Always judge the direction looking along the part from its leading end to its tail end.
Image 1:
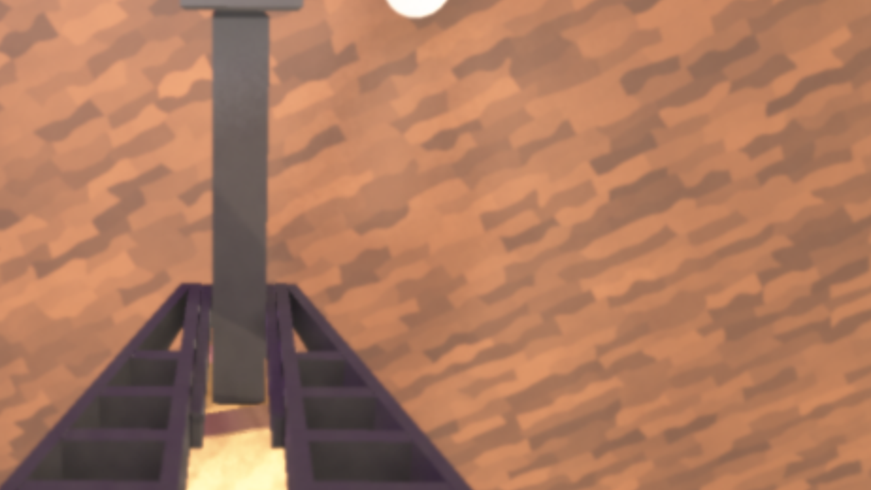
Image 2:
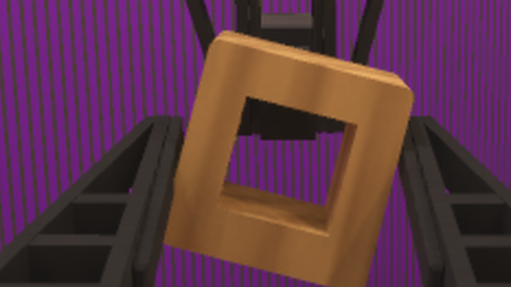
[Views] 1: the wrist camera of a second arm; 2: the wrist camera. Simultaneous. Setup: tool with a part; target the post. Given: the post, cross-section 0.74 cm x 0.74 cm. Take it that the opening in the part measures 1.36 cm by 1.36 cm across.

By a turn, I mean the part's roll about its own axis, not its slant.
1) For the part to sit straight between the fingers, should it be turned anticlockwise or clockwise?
clockwise
